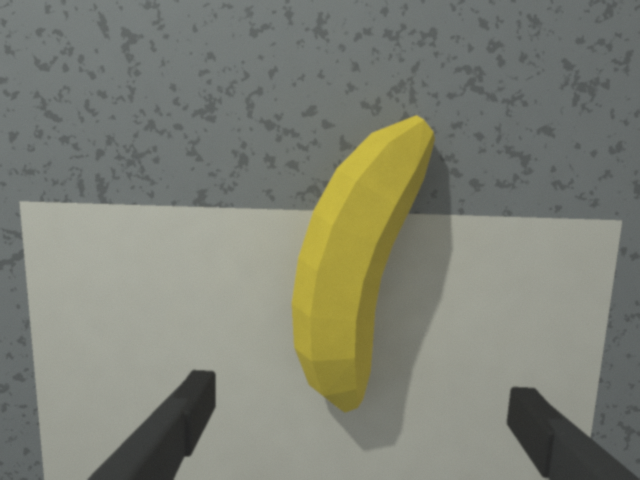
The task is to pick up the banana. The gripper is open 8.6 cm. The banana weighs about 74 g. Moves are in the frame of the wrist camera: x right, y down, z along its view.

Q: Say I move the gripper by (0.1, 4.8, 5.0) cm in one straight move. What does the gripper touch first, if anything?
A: Nothing

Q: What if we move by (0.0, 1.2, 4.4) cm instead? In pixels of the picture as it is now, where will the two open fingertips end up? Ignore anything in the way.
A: (243, 380) and (457, 391)

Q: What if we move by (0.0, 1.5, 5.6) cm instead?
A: (248, 377) and (448, 388)
